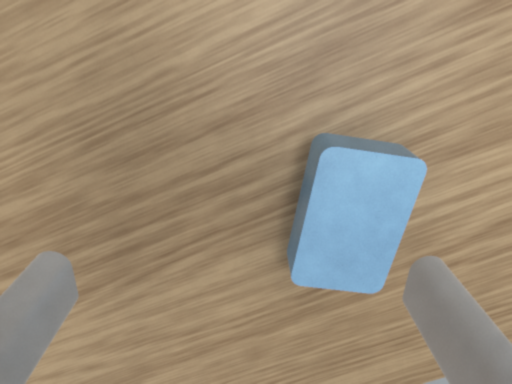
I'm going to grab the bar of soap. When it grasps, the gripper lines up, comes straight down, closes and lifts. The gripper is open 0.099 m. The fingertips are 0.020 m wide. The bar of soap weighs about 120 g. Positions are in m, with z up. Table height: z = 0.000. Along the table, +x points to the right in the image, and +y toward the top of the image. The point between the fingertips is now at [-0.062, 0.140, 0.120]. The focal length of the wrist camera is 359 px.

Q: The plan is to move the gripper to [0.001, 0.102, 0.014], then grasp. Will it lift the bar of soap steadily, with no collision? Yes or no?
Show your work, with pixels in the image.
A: Open fingertips: [269, 215] and [427, 217]
Their height above the table: 0.014 m
Way in: clear.
The fingers overlap it by 0.014 m from their tips.
Width at the pads: 0.061 m
Once gripped, the pads press on it about 5° from head-on.
Weight: about 120 g
Center of mass: [348, 216], 0.001 m horizontally from the middle of where it's gripped
The pads can hold that.
Answer: Yes
